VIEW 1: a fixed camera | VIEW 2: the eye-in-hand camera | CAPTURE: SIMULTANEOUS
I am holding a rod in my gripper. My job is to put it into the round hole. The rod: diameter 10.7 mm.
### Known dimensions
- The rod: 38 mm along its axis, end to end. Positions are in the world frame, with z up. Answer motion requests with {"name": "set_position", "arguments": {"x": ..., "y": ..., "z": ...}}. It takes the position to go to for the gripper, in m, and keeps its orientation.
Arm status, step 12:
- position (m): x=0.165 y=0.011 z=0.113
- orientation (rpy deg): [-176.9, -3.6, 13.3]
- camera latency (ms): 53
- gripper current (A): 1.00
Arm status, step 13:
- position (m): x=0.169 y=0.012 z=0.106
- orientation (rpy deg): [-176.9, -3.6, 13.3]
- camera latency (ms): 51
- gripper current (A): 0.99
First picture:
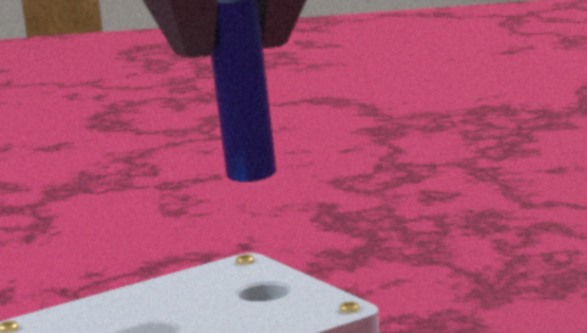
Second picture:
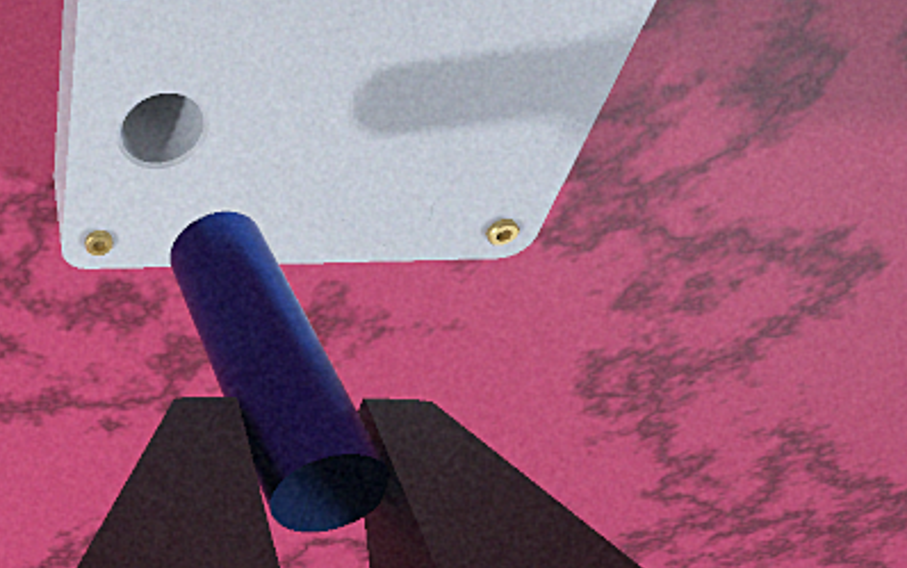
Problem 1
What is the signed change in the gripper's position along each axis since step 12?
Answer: x=0.004 y=0.001 z=-0.007
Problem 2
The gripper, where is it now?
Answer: x=0.169 y=0.012 z=0.106
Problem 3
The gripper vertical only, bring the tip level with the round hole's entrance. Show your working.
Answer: Now at x=0.169 y=0.012 z=0.106
Move by x=0.000 y=0.000 z=-0.028
x: 0.169 + 0.000 = 0.169
y: 0.012 + 0.000 = 0.012
z: 0.106 - 0.028 = 0.078
Answer: {"name": "set_position", "arguments": {"x": 0.169, "y": 0.012, "z": 0.078}}
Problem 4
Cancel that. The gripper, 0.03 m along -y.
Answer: {"name": "set_position", "arguments": {"x": 0.169, "y": -0.018, "z": 0.106}}
